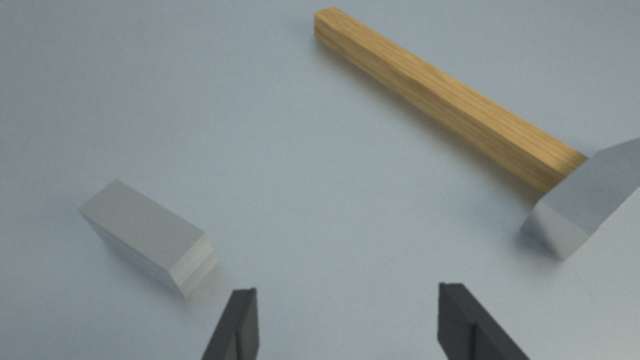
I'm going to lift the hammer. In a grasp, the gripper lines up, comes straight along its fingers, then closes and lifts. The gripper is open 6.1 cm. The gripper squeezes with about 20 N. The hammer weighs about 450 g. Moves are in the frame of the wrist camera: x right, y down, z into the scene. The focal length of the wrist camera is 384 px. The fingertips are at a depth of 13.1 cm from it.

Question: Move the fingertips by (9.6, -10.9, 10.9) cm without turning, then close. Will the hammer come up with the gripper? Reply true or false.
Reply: false
